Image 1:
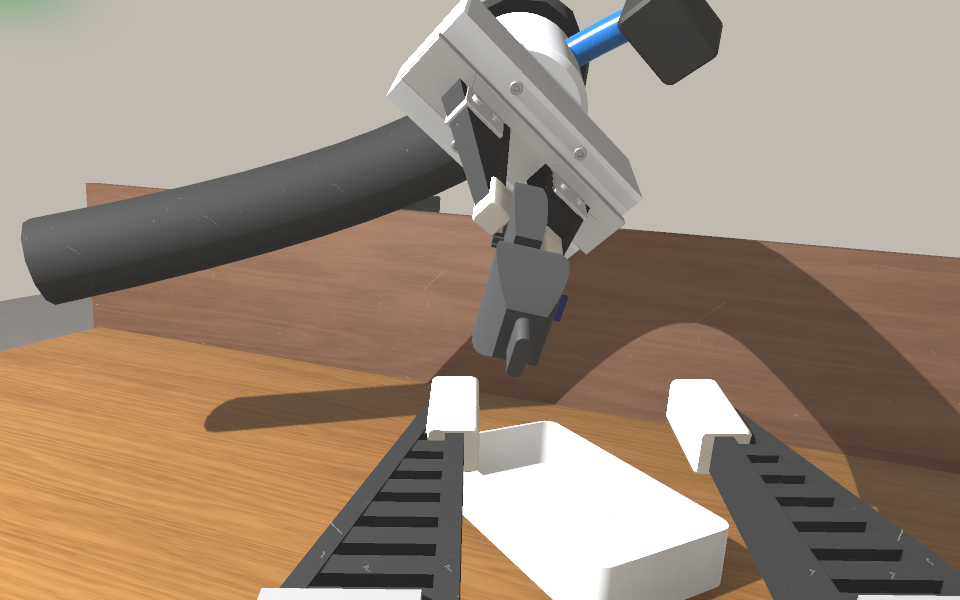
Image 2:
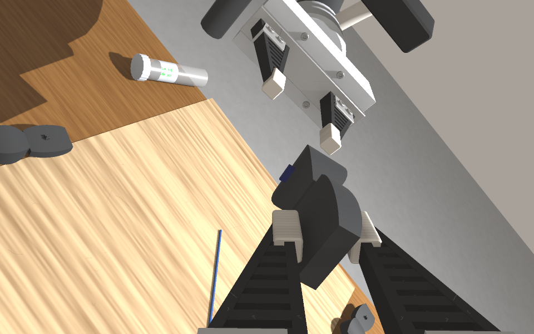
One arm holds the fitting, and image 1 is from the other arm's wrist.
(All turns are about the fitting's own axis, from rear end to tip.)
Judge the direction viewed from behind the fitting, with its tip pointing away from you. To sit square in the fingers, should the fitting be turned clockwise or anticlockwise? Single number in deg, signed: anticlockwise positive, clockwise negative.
32
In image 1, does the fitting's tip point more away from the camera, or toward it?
Toward
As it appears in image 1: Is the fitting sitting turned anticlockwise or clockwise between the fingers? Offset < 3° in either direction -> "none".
Anticlockwise
